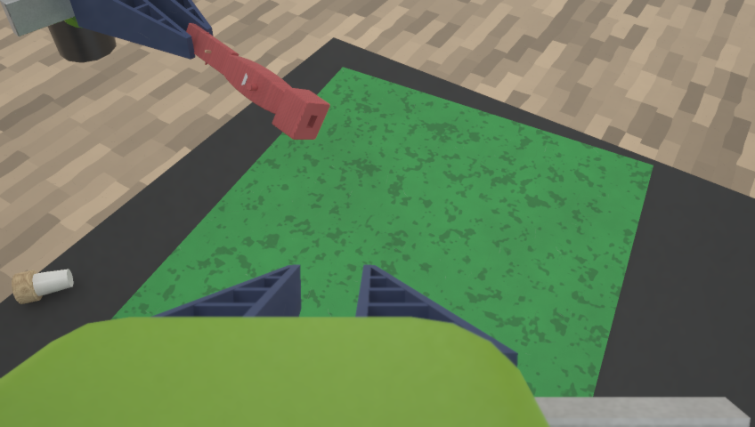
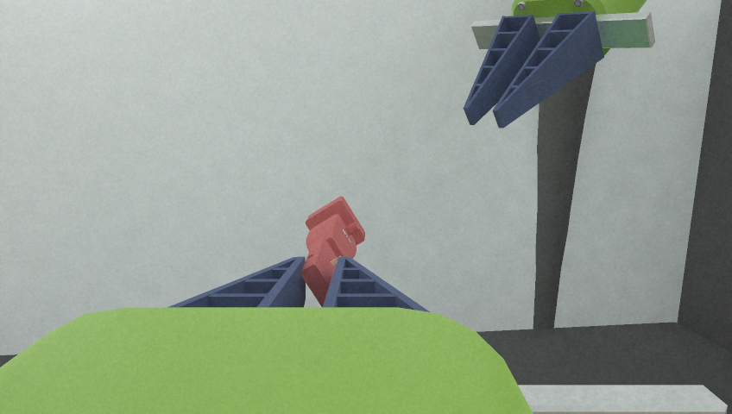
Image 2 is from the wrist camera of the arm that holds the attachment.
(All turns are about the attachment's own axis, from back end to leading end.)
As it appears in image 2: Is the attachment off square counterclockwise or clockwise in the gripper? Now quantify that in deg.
32 degrees counterclockwise
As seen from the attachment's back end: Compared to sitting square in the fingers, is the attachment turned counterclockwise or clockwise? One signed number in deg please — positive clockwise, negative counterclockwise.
-32
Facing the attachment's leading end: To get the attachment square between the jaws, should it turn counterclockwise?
yes
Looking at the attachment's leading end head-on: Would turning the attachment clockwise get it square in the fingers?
no
